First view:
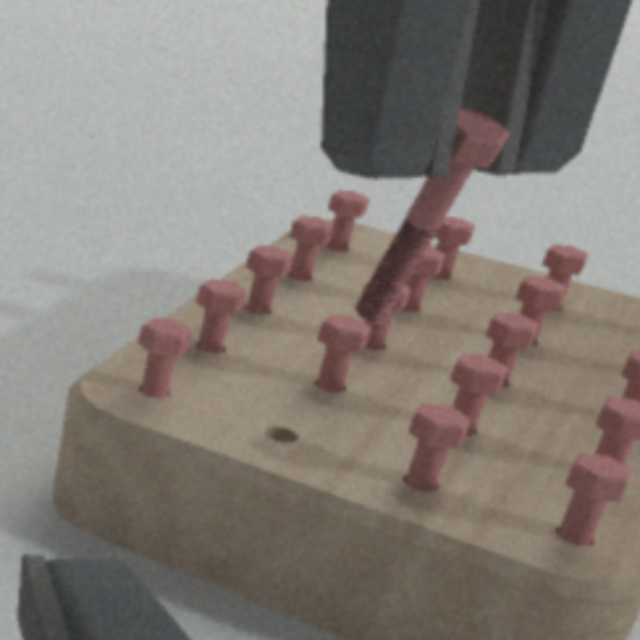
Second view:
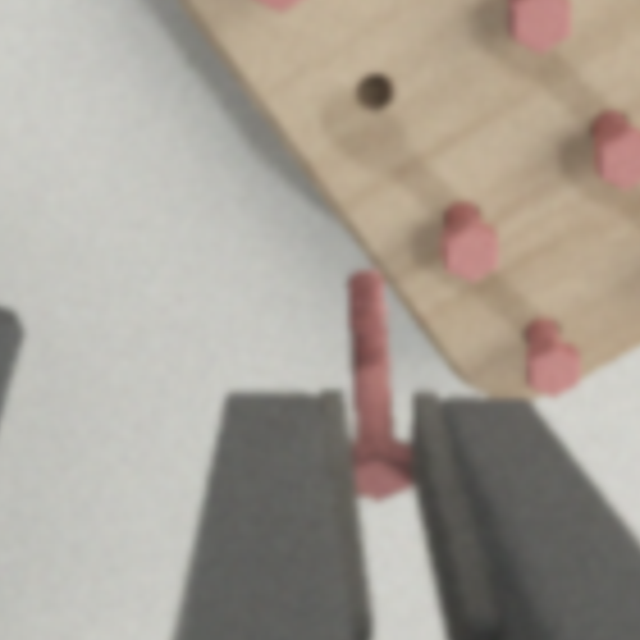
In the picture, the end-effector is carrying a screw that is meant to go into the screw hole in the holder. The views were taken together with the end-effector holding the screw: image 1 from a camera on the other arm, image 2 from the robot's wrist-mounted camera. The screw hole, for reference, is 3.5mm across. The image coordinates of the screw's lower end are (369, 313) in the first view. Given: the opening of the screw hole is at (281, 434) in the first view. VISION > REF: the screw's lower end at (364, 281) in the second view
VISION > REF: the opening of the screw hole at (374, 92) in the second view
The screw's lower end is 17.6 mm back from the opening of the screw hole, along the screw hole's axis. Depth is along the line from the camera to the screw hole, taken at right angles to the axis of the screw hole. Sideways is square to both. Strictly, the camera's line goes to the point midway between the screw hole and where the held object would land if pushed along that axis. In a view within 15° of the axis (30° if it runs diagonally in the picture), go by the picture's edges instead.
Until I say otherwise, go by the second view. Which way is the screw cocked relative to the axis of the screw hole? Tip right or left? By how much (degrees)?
right, 2°

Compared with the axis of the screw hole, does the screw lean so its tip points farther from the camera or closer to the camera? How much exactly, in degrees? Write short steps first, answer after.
Tip at (364, 281)
10 mm back along its center line: (371, 377)
If it were straight, that would be at (372, 345)
The difference has a component of 34.7 px farther from the camera
At about 11.88 px/mm, that's 34.7 / 11.88 = 2.9 mm
Its back end leans asin(2.9 / 10) = 17° that way, so its tip points closer to the camera
Final answer: closer, 17°

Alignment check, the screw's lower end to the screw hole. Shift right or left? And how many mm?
right, 3.0 mm

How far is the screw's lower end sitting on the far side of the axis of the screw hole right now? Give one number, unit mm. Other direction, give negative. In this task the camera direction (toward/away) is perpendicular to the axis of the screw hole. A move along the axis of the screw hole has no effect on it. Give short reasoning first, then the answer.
The second view: tip at (364, 281), screw hole at (374, 92)
The first view: tip at (369, 313), screw hole at (281, 434)
Let g be the gap along the axis, d the offset away from the second view's camera, and s the offset to the right in the second view
s ≈ -3.0 mm
In the second view it looks 14.2 mm out along the axis: 0.35 g + 0.94 d + 0.03 s = 14.2
In the first view it looks 12.3 mm out along the axis: 0.9 g - 0.28 d + 0.34 s = 12.3
Solving: g = 17.5 mm, d = 8.7 mm
Final answer: 8.7
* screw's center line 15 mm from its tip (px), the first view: (450, 173)
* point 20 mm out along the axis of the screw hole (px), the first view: (328, 250)
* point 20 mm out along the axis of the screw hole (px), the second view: (390, 186)
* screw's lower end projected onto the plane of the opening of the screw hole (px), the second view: (354, 190)
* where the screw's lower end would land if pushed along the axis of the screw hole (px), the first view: (322, 480)

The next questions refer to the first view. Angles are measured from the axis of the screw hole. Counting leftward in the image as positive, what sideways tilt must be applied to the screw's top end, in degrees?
12°

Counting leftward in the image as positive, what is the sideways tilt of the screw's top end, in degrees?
-12°
